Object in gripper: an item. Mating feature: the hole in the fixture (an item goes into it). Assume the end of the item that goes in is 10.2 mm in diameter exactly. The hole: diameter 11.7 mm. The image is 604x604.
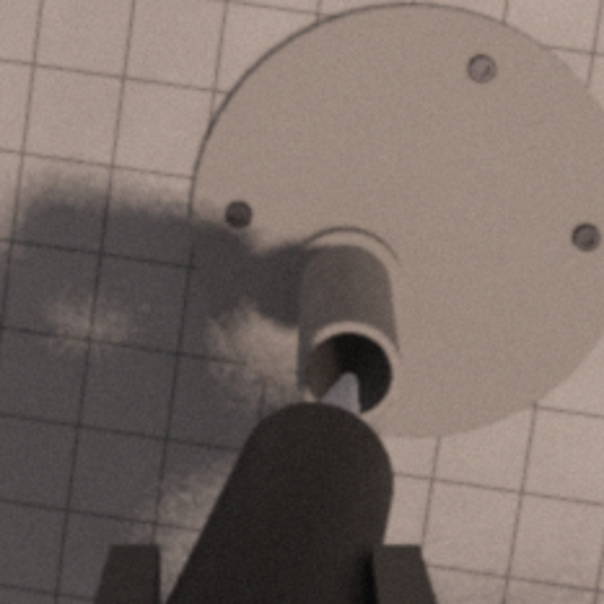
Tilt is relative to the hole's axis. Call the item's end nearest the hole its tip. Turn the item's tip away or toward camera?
toward

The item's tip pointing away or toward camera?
away

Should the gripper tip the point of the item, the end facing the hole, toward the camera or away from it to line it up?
Toward the camera

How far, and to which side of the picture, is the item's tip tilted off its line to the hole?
6° to the right
